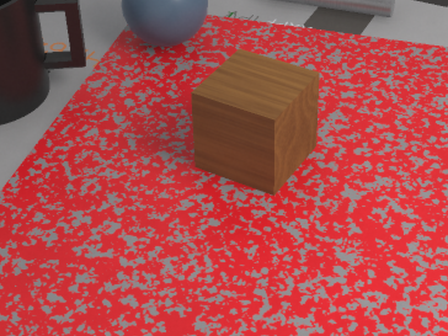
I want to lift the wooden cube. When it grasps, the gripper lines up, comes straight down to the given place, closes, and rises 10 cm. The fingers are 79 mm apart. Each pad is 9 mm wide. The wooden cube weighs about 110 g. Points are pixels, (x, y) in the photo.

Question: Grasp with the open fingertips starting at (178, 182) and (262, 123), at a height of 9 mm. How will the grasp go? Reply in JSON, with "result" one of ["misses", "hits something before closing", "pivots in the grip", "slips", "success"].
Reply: {"result": "hits something before closing"}
